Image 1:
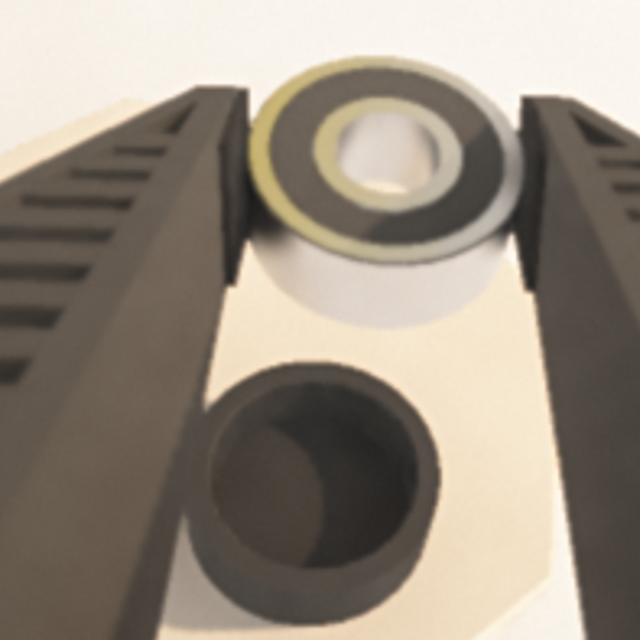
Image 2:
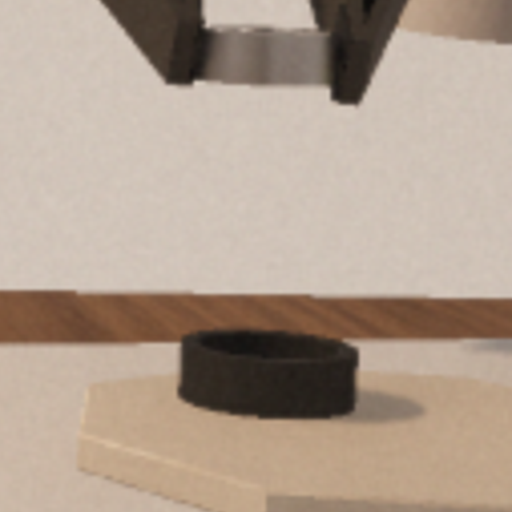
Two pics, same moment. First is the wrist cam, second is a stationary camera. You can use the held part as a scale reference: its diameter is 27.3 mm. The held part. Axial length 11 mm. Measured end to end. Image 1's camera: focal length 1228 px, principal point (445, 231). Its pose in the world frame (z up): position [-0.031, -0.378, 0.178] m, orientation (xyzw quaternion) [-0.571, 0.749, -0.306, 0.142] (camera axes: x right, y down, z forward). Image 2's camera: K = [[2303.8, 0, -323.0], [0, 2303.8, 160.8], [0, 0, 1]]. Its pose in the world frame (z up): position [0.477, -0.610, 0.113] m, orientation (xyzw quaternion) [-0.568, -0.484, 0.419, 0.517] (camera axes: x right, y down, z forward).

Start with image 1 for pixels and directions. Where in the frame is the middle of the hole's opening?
(314, 469)

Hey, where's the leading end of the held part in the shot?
(378, 219)

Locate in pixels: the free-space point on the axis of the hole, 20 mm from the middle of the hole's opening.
(323, 393)

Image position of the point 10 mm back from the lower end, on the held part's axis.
(387, 155)

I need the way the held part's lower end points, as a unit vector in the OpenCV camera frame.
[-0.13, 0.62, 0.78]

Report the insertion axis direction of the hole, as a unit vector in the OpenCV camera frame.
[-0.14, 0.62, 0.77]

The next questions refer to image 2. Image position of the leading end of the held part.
(264, 81)

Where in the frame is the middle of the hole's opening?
(268, 345)

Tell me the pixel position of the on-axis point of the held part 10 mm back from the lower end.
(267, 32)

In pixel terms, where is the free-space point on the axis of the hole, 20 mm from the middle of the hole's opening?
(274, 247)

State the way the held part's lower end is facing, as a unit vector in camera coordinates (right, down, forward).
[-0.03, 0.99, 0.11]

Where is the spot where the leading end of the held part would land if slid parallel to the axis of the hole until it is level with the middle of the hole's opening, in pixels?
(250, 344)

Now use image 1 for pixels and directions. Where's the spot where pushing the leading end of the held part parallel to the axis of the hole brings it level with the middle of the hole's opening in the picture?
(341, 465)

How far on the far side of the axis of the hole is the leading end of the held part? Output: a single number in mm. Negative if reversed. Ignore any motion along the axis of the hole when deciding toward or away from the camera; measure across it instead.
1.1

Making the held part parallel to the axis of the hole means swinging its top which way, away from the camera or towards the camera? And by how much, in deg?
0°

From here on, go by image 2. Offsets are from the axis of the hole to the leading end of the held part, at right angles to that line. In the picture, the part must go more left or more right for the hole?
More right

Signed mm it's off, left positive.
3.6 mm
